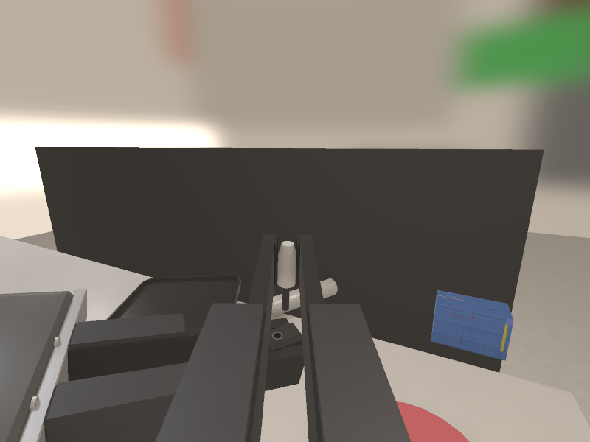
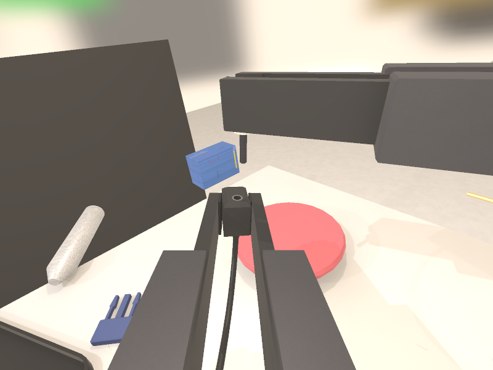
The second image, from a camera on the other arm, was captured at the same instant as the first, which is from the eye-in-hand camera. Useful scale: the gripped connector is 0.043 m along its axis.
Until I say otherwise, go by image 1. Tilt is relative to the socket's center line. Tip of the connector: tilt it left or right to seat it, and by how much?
Left by 2.8°
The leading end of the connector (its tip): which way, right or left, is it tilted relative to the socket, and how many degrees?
Right, 2.8°
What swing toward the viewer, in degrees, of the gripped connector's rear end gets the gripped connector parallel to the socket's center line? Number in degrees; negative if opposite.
1.1
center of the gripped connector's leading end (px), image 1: [285, 309]
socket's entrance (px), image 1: [277, 335]
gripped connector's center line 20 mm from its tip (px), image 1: [286, 280]
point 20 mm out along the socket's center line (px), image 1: [279, 309]
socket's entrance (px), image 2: [237, 197]
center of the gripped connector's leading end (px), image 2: [243, 162]
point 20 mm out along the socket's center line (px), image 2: [238, 167]
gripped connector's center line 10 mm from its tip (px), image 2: [243, 146]
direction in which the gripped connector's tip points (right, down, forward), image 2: [-0.01, 0.86, 0.51]
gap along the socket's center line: 21.7 mm
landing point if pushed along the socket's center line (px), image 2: [241, 195]
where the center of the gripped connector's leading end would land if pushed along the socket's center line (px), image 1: [282, 337]
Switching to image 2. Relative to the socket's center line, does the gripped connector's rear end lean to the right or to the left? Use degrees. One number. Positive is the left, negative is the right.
2.1
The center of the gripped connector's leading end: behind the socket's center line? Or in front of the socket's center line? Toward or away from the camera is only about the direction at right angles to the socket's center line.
behind
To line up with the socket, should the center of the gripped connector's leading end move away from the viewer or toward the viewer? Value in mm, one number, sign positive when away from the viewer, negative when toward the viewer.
-2.6
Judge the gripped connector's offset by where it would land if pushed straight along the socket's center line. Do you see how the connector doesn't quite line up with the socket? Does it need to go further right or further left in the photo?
It needs to go further left.
